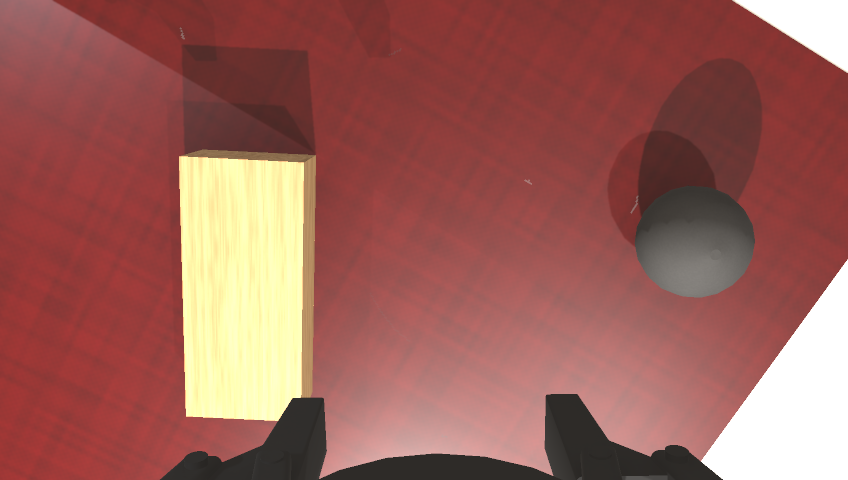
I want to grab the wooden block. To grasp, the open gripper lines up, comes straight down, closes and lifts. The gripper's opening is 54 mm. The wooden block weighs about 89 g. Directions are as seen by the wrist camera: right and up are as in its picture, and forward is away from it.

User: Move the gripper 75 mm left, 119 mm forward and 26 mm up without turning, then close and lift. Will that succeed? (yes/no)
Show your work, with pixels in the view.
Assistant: Open fingertips: (186, 286) and (315, 284)
Their height above the table: 15 mm
Way in: clear.
The fingers overlap it by 14 mm from their tips.
Width at the pads: 48 mm
Once gripped, the pads press on it head-on.
Weight: about 89 g
Center of mass: (251, 284), 1 mm horizontally from the middle of where it's gripped
The pads can hold that.
Answer: yes
